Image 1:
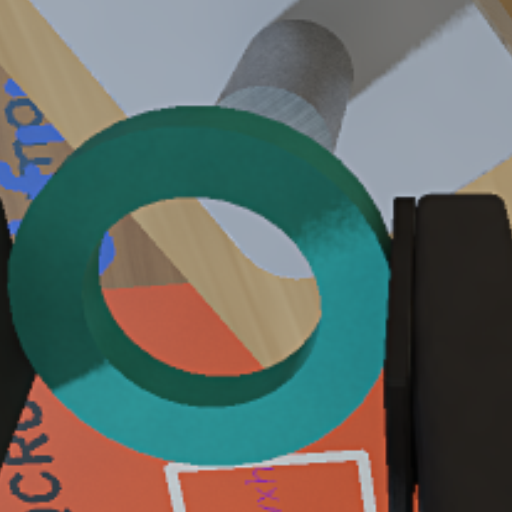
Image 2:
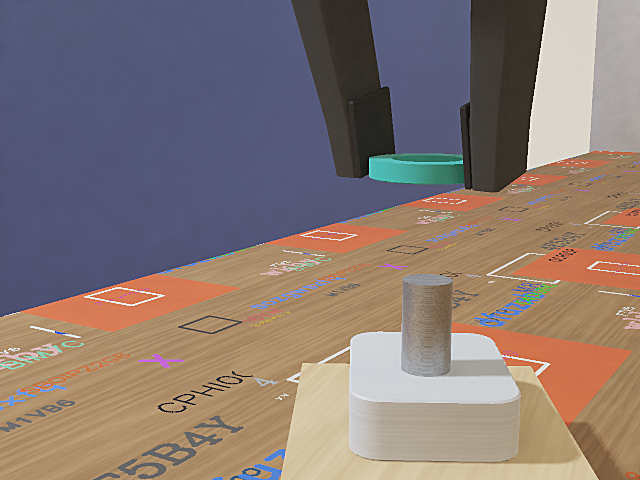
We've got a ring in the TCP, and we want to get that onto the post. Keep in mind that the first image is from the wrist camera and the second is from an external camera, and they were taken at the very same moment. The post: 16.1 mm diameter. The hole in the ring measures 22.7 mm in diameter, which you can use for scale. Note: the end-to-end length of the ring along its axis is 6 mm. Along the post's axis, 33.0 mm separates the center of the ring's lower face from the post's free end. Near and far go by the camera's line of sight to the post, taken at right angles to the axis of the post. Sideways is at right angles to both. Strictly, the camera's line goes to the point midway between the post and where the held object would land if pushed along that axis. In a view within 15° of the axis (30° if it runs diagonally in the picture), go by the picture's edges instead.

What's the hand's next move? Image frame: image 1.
It's lined up and straight, so push it straight on.
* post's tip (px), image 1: (266, 148)
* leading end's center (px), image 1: (213, 278)
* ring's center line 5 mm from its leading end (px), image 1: (203, 301)
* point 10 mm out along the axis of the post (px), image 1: (253, 180)
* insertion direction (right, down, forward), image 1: [0.02, -0.39, 0.92]
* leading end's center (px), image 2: (427, 177)
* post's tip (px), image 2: (427, 279)
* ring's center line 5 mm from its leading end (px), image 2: (427, 161)
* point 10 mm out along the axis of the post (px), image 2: (428, 249)
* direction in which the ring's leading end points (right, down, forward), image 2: [0.00, 0.98, 0.19]
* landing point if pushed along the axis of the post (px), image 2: (425, 279)
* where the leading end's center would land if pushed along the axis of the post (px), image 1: (263, 155)

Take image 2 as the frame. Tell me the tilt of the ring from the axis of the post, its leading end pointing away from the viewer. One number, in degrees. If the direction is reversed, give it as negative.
0
